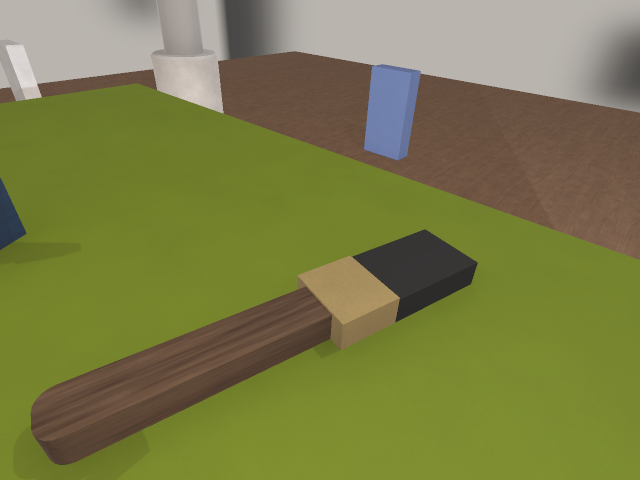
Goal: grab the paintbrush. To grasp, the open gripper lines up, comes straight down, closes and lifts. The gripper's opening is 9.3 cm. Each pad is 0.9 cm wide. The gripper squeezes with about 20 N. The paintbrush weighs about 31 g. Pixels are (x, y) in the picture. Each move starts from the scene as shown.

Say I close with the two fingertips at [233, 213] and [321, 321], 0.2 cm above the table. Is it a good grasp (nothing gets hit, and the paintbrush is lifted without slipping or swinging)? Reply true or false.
false

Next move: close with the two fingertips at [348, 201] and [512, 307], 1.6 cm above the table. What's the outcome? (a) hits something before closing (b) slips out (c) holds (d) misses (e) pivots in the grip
d

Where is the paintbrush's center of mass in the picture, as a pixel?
[316, 312]
